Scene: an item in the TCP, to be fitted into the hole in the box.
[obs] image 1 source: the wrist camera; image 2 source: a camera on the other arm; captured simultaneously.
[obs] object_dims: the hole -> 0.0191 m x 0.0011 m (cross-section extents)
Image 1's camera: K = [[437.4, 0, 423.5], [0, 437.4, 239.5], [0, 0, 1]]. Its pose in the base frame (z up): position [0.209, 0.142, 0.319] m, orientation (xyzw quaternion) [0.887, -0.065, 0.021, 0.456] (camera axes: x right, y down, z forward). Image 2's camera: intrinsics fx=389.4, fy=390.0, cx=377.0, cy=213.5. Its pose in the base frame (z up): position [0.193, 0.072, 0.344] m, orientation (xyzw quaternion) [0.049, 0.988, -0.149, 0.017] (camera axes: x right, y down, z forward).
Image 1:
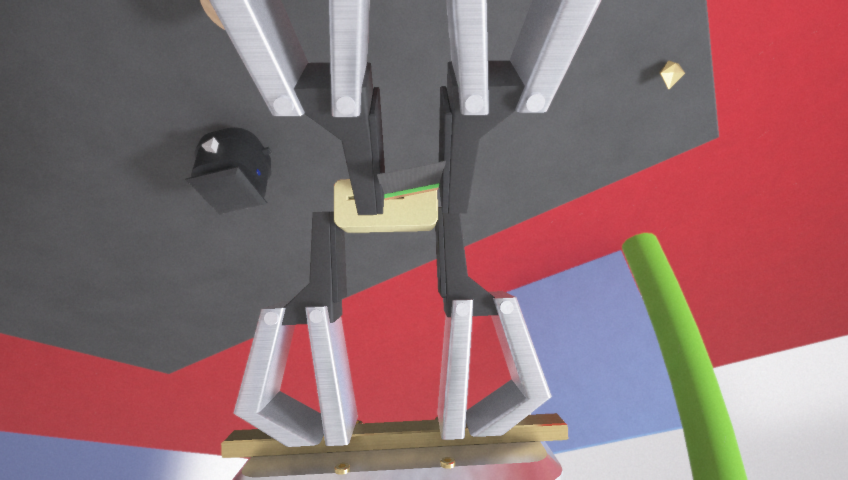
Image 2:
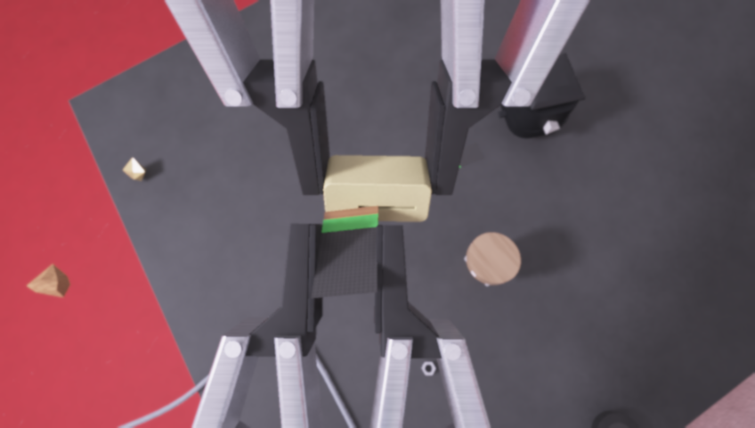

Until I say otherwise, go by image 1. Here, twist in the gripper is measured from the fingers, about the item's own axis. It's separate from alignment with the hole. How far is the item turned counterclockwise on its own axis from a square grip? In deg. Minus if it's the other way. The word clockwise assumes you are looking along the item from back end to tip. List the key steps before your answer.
Across its tip, its midline runs from (385, 199) to (436, 189)
Square in the fingers, that would run from (385, 195) to (437, 194)
So it's rolled about 11° counterclockwise
Answer: 11

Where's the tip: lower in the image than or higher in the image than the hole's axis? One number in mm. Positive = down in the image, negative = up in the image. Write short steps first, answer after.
Tip at (411, 194), hole at (375, 197)
Gap along the axis ≈ 0.2 mm
Pushed straight in, it lands at (411, 194)
Its miss has a component of 2.6 px up in the image
Scale that way ≈ 2.89 px/mm
Offset = 2.6 / 2.89 = 0.9 mm
Answer: -0.9

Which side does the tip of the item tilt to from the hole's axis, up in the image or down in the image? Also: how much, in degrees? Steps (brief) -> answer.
Tip at (411, 194)
30 mm back along its center line: (411, 172)
If it were straight, that would be at (410, 172)
The difference has a component of 0.3 px down in the image
At about 3.6 px/mm, that's 0.3 / 3.6 = 0.1 mm
Its back end leans asin(0.1 / 30) = 0° that way
Answer: 0 deg

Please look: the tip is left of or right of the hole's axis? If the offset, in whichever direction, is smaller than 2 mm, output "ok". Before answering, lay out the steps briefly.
Tip at (411, 194), hole at (375, 197)
Gap along the axis ≈ 0.2 mm
Pushed straight in, it lands at (411, 194)
Its miss has a component of 35.6 px right
Scale that way ≈ 2.94 px/mm
Offset = 35.6 / 2.94 = 12.1 mm
Answer: right

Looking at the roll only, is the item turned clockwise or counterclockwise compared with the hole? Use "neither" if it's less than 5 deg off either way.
counterclockwise

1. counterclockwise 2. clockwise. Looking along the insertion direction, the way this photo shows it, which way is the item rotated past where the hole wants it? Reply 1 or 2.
1
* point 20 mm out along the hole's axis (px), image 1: (369, 183)
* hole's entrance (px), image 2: (387, 207)
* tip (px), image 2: (351, 209)
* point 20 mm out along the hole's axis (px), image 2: (388, 252)
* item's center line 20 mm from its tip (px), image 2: (347, 253)
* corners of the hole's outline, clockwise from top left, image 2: (358, 206), (415, 207), (415, 209), (358, 208)
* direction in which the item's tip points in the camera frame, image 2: [0.01, -0.68, 0.74]
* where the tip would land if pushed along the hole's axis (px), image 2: (351, 208)
